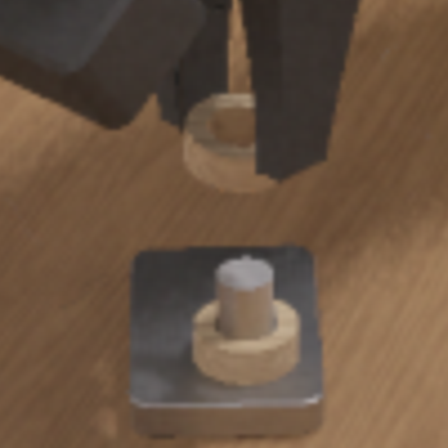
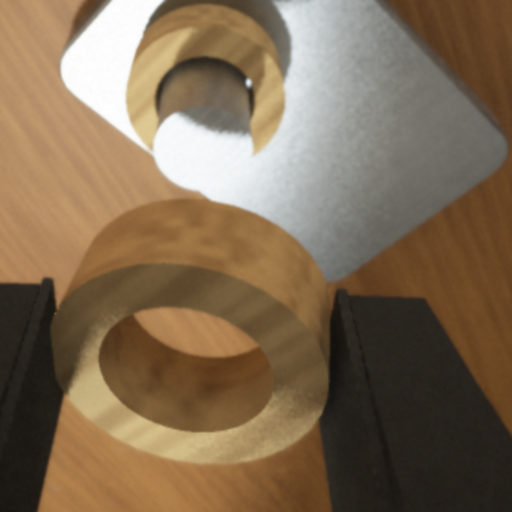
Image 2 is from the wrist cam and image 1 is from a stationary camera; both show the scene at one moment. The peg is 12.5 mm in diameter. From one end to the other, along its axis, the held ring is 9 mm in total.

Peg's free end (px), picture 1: x=245, y=273
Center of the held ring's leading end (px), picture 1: x=237, y=159
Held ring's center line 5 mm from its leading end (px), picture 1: x=239, y=140
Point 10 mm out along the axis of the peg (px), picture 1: x=244, y=234
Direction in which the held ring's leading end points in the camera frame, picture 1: [-0.07, 0.73, 0.68]
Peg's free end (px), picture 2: x=203, y=149
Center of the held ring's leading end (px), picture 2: x=203, y=301
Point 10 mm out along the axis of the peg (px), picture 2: x=201, y=194
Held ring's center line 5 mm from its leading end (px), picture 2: x=193, y=340
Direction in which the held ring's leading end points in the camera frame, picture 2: [0.16, -0.54, 0.83]
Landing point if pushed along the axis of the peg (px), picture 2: x=207, y=141
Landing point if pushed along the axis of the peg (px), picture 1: x=239, y=275

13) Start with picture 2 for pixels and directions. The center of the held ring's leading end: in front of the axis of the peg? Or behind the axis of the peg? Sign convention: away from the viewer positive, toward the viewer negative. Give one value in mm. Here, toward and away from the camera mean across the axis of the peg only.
-1

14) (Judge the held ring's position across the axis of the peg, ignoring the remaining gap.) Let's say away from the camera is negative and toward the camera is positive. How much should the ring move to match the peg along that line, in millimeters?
-1 mm

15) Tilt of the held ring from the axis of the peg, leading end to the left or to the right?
Right

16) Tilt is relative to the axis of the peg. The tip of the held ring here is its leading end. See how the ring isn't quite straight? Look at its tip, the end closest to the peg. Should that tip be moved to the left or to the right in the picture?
Left

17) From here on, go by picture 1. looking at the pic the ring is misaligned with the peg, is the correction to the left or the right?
to the right

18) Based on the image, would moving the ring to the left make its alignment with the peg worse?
Yes
